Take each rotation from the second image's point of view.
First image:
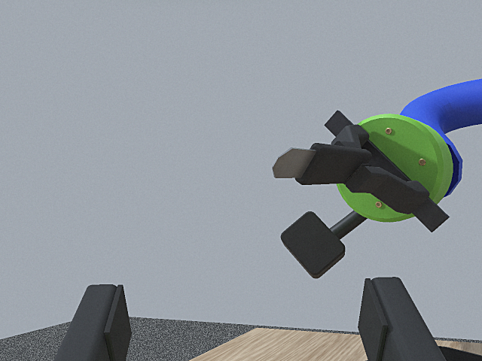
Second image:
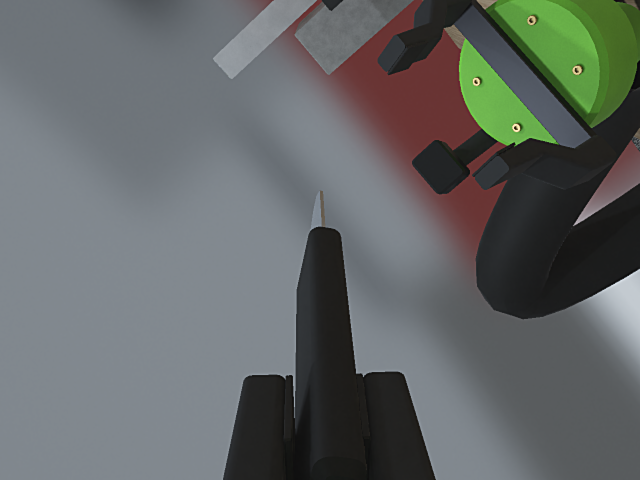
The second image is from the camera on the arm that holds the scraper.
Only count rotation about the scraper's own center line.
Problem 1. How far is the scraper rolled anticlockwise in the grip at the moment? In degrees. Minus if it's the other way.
-12
